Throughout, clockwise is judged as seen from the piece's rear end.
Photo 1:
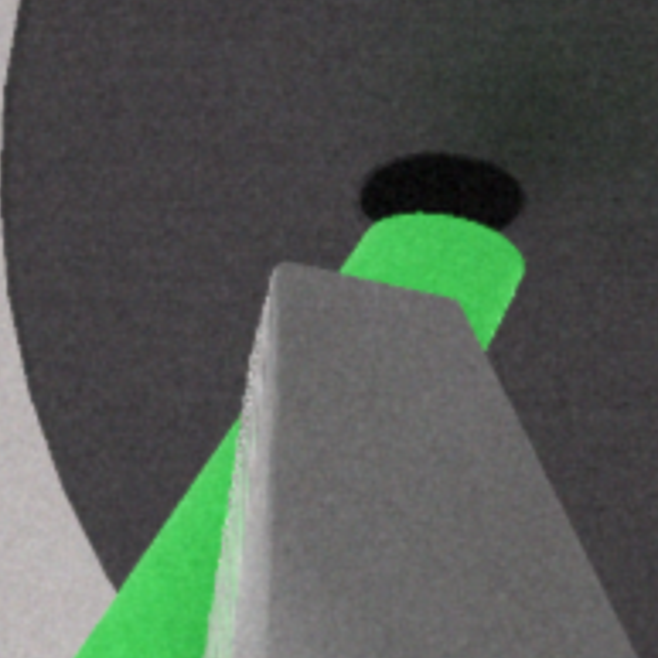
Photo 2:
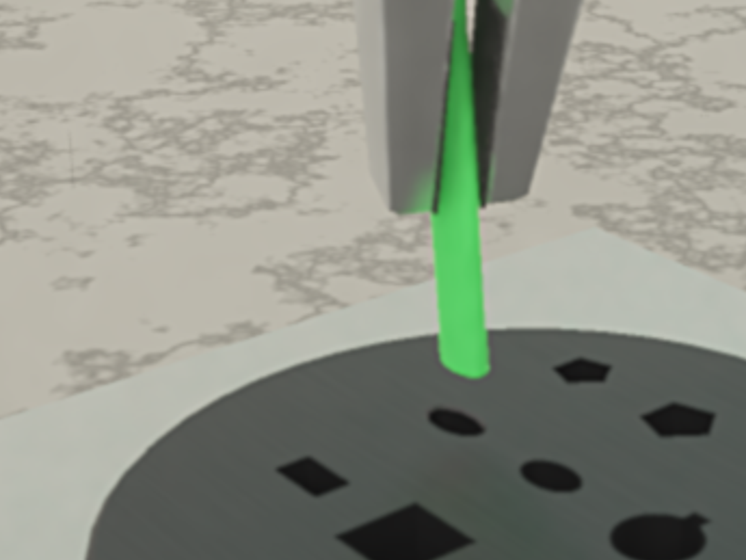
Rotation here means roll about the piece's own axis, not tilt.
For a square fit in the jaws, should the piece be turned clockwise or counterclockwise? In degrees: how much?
clockwise, 10°
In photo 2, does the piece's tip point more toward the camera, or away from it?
away
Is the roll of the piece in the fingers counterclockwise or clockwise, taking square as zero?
counterclockwise
